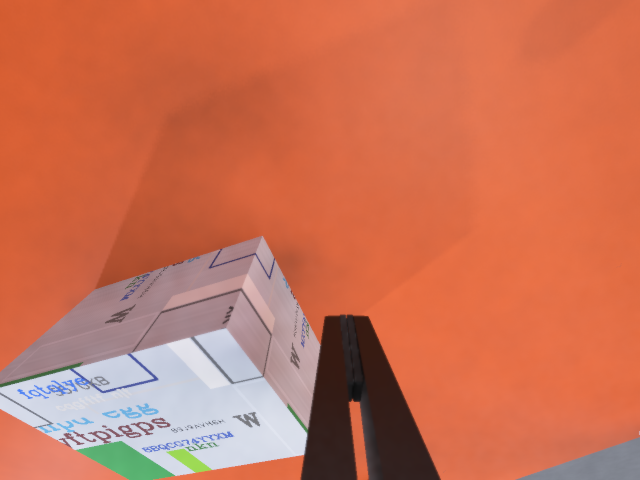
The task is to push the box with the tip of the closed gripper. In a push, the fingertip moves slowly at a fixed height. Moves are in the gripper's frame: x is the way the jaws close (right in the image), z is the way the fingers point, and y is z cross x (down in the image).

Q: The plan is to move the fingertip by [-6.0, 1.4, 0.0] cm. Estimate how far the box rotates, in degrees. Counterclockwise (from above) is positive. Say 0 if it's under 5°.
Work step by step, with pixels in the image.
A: The push goes from [345, 323] to [194, 348].
In the image, it goes mostly left.
The center of mass is at [196, 362]. Projected to the push's height, it's at [175, 410].
The push's line passes above the center of mass.
Pushing left, above the center of mass, turns it counterclockwise.
Answer: 15

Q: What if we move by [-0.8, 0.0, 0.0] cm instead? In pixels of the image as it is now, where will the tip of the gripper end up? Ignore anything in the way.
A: [323, 323]

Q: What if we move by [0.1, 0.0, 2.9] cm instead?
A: [341, 275]

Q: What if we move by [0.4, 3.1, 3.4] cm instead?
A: [343, 315]

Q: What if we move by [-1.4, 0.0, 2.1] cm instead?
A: [309, 287]

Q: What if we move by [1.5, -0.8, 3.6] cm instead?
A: [370, 254]

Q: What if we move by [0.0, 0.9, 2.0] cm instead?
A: [340, 303]

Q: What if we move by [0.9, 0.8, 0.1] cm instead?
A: [366, 334]

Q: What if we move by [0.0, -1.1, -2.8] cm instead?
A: [357, 377]
